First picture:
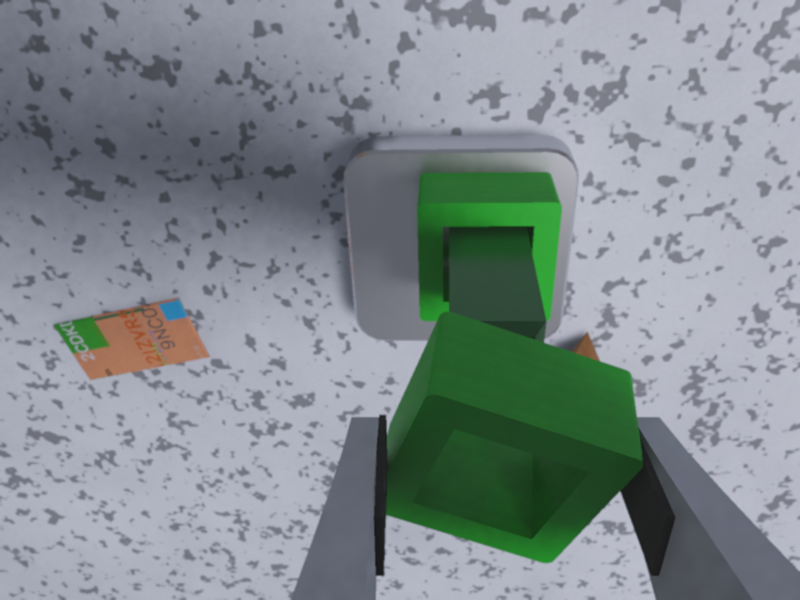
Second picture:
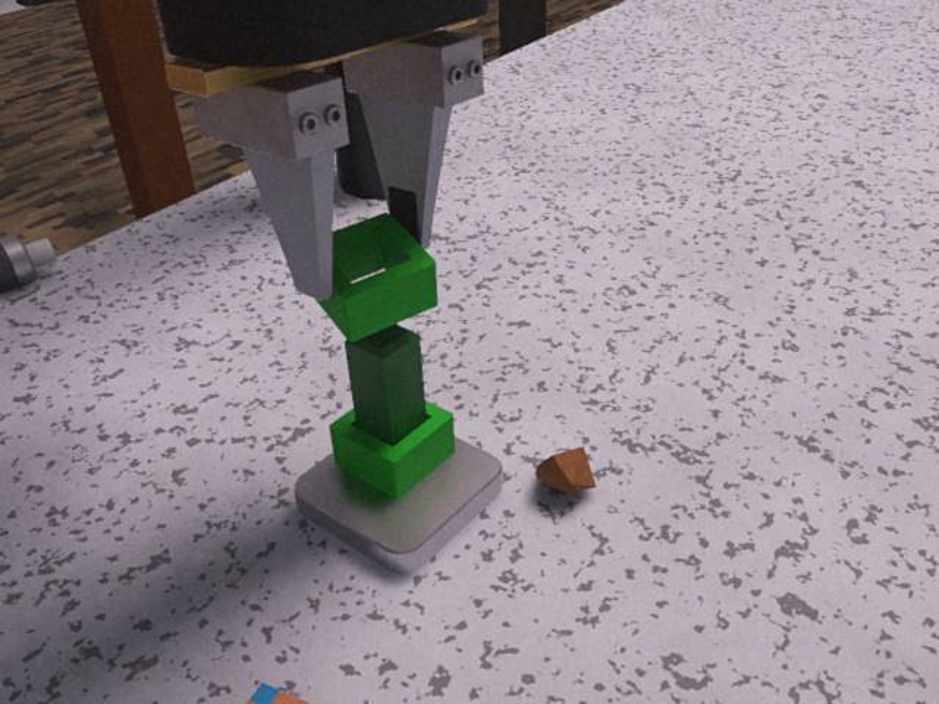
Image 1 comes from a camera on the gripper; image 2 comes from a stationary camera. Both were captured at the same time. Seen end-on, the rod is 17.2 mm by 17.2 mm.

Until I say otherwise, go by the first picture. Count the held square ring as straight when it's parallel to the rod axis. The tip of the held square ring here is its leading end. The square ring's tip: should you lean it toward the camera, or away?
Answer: away

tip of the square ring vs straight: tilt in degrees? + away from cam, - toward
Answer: -6°

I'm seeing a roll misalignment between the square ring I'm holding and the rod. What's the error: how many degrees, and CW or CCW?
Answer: 19° CW

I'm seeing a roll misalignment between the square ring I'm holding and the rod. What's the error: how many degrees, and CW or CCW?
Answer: 19° CW

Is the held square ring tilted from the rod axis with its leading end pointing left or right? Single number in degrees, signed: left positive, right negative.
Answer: -7

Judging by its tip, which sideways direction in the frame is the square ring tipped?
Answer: Right

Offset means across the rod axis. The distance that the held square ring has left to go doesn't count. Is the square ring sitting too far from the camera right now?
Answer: No

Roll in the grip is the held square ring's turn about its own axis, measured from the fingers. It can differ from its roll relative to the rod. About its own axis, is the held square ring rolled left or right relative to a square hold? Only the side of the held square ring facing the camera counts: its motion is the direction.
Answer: Right
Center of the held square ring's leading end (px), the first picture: (501,402)
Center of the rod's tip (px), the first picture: (496,365)
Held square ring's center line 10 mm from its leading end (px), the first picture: (498,450)
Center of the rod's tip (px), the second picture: (381,332)
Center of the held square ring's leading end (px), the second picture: (371,296)
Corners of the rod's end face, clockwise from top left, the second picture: (352,335), (380,317), (410,330), (382,349)
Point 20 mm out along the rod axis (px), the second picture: (375,278)
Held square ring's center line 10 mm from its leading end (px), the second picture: (368,271)
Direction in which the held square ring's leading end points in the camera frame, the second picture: [0.02, 0.71, 0.70]
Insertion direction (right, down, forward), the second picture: [0.05, 0.81, 0.58]
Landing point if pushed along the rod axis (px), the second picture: (375,330)
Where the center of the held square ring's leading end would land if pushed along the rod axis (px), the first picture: (496,354)
